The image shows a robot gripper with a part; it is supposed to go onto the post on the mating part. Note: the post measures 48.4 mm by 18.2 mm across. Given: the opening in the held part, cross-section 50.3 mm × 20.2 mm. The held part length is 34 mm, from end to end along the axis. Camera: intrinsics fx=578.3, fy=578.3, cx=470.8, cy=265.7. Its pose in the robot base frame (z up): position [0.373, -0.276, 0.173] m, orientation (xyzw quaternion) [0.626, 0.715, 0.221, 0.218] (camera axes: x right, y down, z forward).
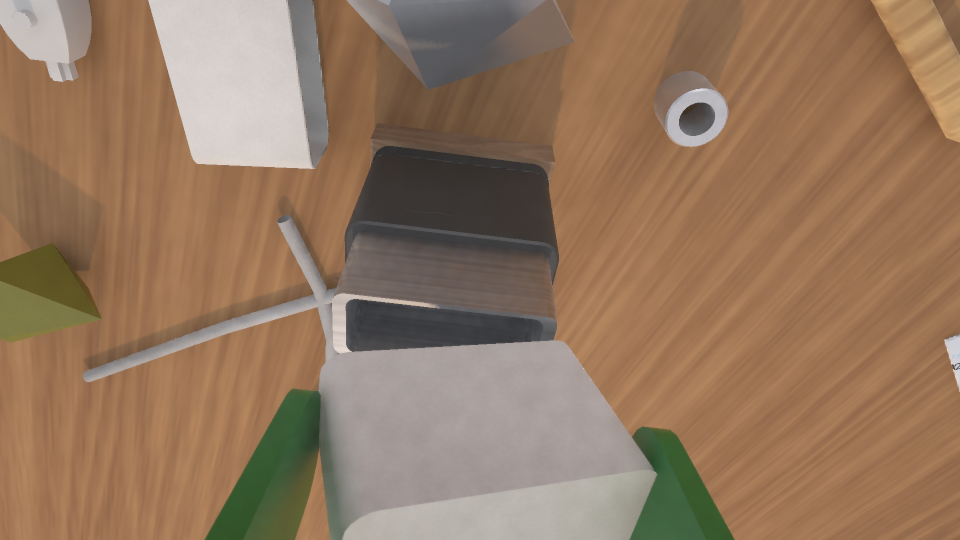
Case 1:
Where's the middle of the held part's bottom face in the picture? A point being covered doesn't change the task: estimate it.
(449, 388)
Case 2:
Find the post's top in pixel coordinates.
(442, 336)
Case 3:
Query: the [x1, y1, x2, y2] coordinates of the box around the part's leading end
[315, 338, 574, 441]
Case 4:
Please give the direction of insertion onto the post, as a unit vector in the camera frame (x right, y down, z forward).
[0.04, -0.59, 0.81]
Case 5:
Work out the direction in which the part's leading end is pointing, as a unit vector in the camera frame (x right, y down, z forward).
[-0.30, -0.52, 0.80]
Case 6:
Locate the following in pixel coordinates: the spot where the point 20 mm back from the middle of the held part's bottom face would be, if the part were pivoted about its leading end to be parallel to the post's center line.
(441, 472)
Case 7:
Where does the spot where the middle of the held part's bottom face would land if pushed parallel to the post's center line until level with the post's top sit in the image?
(452, 349)
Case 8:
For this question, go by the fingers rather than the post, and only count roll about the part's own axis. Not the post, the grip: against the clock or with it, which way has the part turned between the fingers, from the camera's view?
with
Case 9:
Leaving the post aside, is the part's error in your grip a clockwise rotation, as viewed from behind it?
Yes
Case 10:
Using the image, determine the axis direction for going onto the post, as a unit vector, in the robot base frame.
[0.00, 0.00, -1.00]
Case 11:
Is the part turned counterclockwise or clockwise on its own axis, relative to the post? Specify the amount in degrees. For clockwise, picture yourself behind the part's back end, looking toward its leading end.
4° clockwise
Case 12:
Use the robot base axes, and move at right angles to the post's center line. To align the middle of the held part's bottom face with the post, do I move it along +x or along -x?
-x
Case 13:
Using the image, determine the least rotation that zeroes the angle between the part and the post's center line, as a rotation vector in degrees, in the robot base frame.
[19, 6, 0]
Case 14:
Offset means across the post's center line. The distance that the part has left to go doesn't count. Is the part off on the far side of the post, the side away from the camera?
Yes
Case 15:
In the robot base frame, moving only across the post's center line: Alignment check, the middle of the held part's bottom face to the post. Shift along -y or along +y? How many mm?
2 mm -y
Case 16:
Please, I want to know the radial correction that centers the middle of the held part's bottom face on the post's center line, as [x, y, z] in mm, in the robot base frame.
[-3.4, -2.5, 0.0]
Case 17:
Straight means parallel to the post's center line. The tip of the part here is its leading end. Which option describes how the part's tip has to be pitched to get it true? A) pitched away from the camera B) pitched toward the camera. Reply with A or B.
B
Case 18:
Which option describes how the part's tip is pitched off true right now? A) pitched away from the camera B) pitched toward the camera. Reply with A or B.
A
